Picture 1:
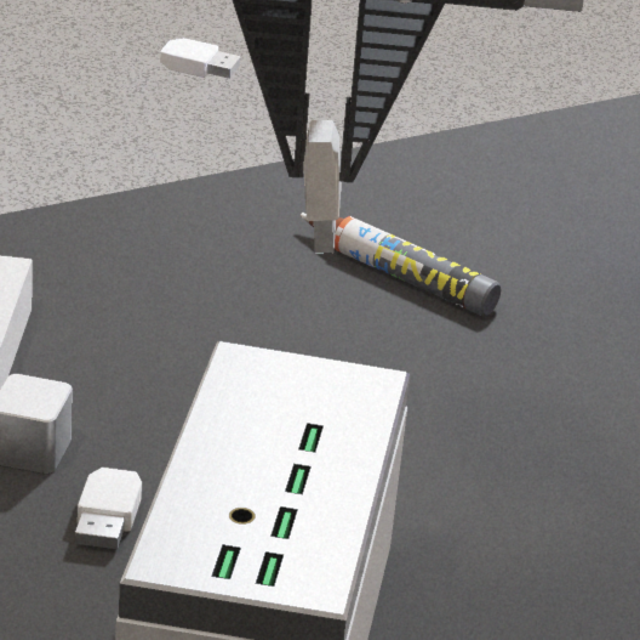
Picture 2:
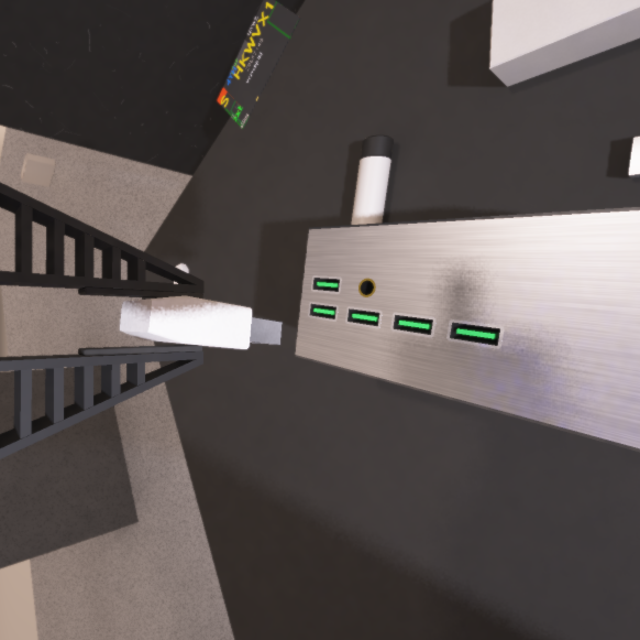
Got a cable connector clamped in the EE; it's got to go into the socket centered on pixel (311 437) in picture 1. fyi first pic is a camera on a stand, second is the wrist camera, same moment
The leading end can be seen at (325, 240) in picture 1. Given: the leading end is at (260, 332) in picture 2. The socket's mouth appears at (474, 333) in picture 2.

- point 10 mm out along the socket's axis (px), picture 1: (313, 411)
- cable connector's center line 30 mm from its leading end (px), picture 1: (321, 146)
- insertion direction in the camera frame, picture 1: [-0.14, 0.83, 0.54]
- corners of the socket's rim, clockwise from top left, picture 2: (452, 322), (500, 328), (497, 346), (449, 338)
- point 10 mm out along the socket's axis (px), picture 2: (461, 334)
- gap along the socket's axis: 83.4 mm
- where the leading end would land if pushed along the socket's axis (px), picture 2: (421, 328)
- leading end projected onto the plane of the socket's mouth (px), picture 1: (303, 472)
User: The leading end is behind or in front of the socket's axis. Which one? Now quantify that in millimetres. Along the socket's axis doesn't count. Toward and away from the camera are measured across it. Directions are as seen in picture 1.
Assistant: in front, 17.2 mm
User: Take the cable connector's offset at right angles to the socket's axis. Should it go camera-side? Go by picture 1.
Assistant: No.
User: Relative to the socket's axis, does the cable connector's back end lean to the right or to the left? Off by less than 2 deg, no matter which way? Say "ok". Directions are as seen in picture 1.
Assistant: left
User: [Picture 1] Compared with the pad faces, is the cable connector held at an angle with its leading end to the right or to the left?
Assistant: right
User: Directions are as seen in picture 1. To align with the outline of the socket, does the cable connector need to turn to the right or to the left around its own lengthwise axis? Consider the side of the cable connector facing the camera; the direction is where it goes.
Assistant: left
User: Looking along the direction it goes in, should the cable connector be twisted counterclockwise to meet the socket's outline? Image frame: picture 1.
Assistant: No.
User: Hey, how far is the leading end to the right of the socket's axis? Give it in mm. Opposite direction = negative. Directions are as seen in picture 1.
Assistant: -1.2
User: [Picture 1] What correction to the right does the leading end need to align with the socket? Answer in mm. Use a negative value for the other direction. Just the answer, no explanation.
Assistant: 1.2
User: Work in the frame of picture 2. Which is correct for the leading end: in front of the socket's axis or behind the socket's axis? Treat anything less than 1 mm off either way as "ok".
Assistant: behind
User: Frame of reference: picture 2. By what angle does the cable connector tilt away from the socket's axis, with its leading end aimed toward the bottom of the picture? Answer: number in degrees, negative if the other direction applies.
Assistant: 7
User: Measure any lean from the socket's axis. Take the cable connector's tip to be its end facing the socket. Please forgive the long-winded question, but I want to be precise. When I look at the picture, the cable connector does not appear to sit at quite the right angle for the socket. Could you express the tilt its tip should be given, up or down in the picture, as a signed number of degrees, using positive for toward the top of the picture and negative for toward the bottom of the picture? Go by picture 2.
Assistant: +7°
